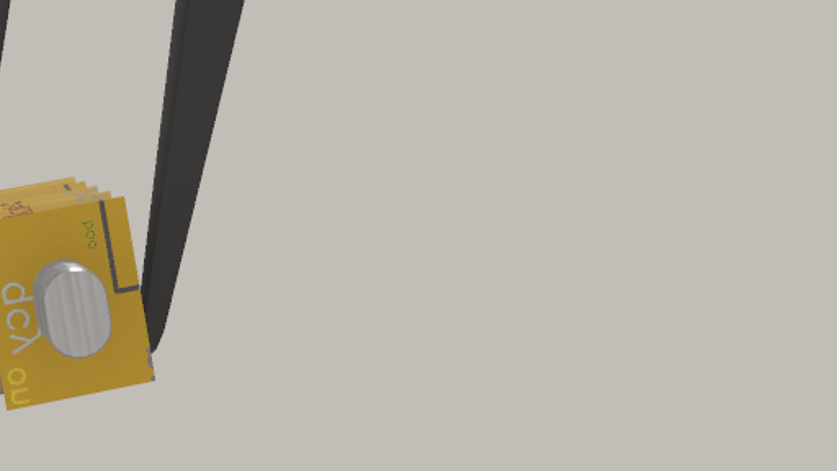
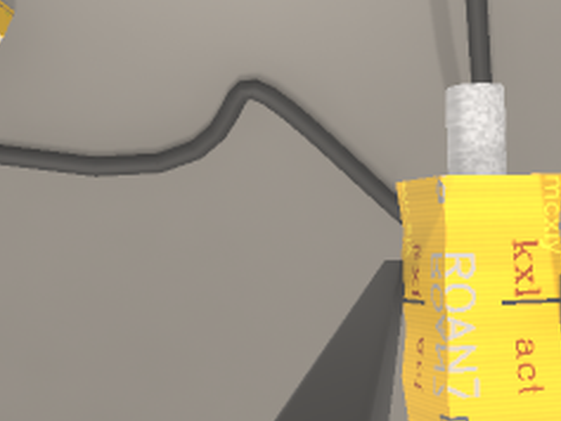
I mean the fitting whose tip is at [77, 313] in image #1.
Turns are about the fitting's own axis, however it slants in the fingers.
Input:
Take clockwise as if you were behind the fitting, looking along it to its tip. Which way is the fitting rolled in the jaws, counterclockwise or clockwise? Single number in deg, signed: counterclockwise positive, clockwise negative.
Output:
-19
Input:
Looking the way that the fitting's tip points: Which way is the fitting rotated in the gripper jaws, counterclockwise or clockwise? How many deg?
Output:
Clockwise, 19°
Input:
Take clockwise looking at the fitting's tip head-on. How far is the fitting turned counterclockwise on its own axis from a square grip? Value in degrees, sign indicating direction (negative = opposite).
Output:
+19
